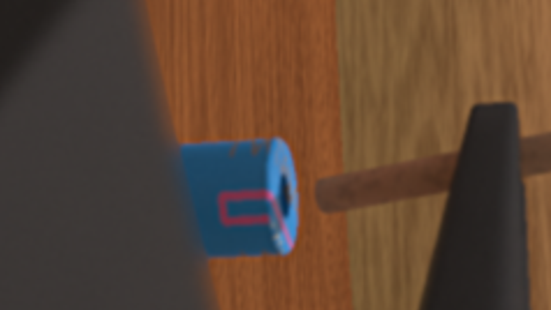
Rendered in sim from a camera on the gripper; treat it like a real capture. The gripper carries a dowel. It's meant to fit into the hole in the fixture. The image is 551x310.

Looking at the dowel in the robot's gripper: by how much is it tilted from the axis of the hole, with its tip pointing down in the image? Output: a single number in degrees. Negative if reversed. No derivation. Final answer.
7

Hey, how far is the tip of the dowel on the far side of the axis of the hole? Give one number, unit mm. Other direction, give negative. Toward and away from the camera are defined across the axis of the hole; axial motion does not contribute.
-1.3

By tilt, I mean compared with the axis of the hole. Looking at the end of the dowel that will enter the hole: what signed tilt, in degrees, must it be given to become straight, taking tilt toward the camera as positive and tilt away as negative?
20°

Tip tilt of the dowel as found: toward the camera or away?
As found, the tip is tilted 20° away from the camera.
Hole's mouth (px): (284, 196)
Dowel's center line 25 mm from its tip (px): (510, 159)
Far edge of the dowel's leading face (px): (334, 194)
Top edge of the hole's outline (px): (283, 173)
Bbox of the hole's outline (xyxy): [279, 173, 290, 219]
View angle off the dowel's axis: 58°
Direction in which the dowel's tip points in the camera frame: [-0.92, 0.19, 0.34]
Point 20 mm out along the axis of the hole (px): (445, 186)
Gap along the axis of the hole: 5.3 mm
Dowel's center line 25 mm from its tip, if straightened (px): (530, 183)
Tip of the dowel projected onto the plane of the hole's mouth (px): (282, 198)
